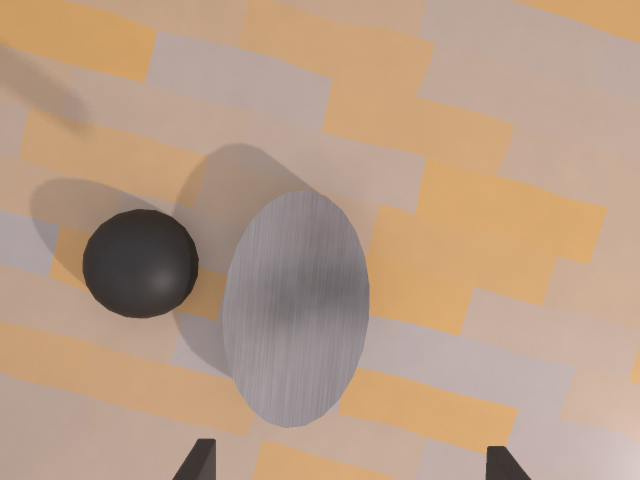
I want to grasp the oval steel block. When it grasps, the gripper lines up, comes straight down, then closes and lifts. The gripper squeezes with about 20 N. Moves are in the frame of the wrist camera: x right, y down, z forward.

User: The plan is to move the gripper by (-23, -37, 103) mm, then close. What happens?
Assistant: It's held firmly, and lifts cleanly.

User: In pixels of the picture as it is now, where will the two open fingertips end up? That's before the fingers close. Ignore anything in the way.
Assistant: (221, 302) and (374, 306)
